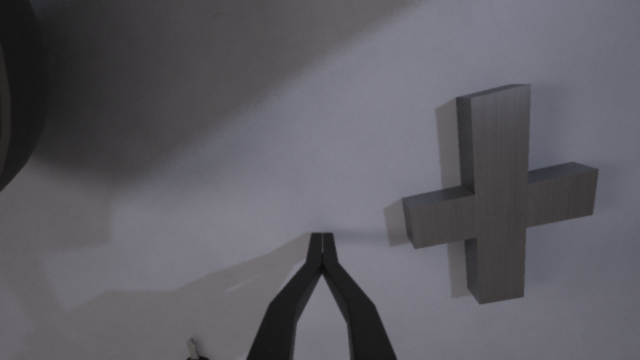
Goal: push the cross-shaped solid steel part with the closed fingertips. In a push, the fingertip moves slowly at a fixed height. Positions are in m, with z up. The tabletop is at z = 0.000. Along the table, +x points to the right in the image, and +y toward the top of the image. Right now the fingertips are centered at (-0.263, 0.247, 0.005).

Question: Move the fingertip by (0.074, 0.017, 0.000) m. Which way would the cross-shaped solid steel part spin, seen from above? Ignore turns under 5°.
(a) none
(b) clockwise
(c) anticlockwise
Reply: a
